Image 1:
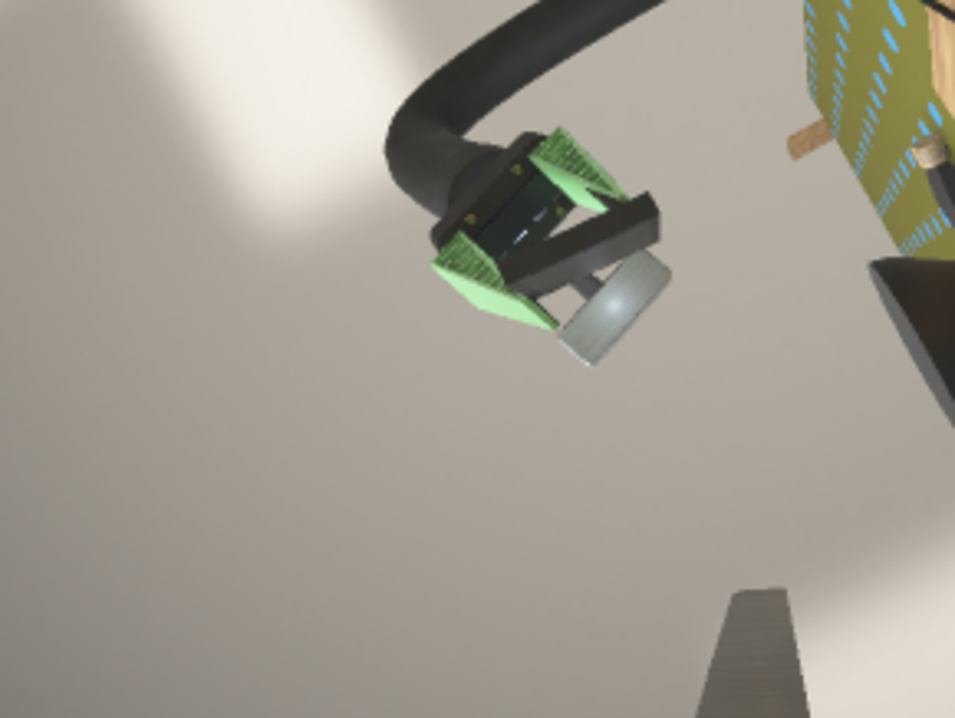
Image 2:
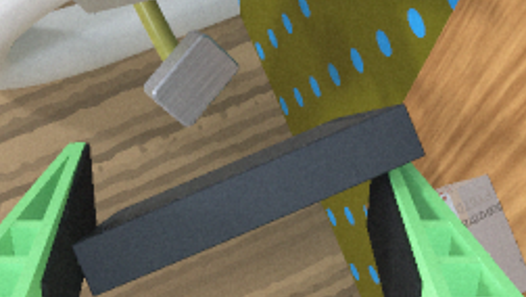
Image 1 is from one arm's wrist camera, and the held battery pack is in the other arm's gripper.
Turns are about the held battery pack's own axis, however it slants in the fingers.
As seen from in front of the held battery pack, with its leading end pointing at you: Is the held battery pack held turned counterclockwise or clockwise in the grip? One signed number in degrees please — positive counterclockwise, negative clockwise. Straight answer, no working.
-22.9
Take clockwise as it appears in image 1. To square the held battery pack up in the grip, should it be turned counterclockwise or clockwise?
counterclockwise
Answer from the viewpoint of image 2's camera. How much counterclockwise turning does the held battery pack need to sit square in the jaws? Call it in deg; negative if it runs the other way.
-22.9
